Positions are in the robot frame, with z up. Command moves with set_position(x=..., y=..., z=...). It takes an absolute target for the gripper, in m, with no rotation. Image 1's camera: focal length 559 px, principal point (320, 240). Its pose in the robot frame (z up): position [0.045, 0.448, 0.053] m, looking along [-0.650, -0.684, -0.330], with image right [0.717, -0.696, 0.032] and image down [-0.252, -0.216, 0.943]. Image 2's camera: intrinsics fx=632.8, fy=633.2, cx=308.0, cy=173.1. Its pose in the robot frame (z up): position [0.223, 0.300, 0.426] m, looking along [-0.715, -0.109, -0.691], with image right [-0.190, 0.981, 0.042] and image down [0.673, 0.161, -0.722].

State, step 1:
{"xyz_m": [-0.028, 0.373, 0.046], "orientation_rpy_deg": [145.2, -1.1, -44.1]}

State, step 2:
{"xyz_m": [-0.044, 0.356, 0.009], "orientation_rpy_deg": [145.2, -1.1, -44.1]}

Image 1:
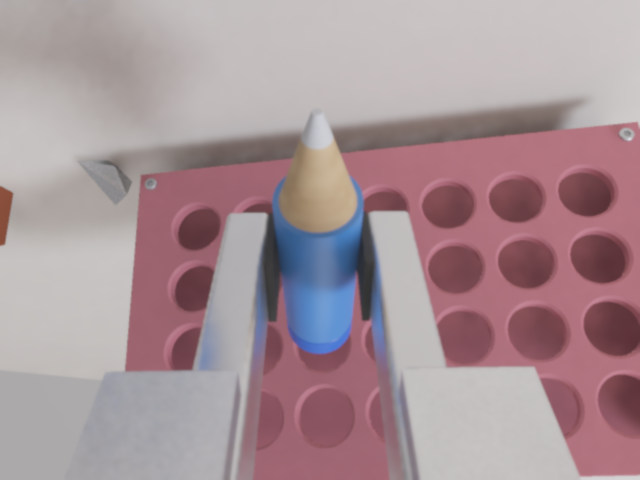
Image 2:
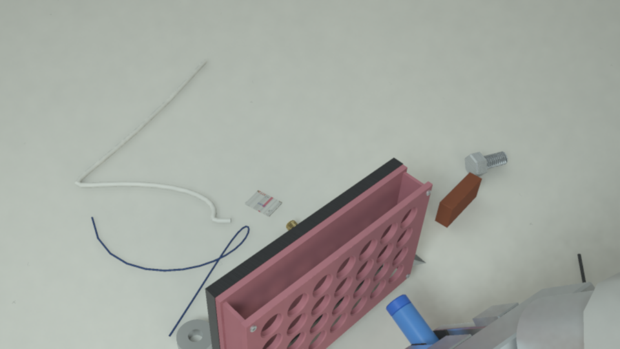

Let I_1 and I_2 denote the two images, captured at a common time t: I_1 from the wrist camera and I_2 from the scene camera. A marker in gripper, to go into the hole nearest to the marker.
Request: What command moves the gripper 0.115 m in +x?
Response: set_position(x=0.071, y=0.356, z=0.009)
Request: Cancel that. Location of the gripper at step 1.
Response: [-0.028, 0.373, 0.046]
